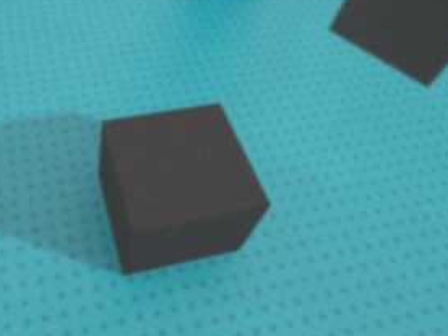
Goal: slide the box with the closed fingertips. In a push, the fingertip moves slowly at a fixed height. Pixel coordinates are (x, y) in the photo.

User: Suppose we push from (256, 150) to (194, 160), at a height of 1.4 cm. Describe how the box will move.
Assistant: It slides, and turns counterclockwise by about 30° (seen from above).
